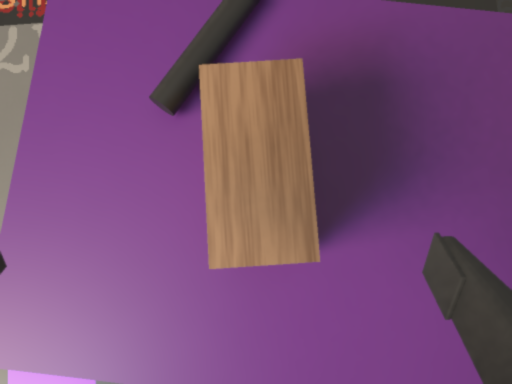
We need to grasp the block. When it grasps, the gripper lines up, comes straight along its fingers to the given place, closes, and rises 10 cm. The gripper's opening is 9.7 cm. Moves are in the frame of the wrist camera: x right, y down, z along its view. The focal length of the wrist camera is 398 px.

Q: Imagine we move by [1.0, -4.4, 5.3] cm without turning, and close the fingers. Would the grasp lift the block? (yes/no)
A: no

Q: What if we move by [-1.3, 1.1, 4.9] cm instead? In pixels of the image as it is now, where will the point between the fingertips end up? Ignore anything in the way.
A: [190, 259]

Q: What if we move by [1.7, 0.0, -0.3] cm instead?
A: [291, 251]

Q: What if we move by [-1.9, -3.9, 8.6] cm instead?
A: [191, 132]
